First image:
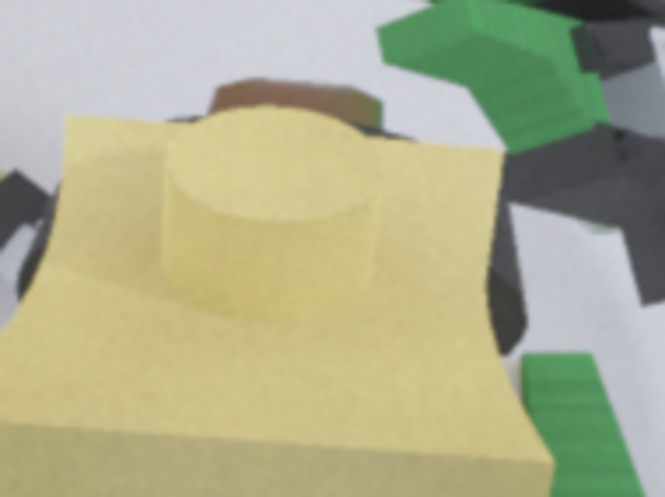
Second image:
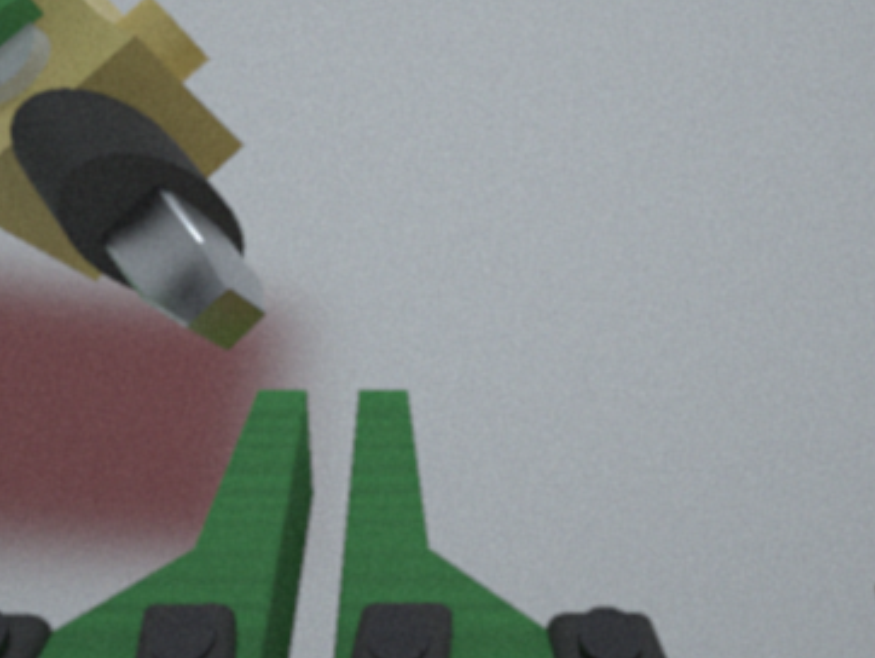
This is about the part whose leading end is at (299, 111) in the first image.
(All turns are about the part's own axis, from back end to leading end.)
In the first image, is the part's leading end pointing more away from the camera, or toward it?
away
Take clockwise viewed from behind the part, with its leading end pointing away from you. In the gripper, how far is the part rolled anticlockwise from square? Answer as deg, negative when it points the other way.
-6
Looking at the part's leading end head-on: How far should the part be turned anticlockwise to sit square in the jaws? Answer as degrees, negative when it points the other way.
-6
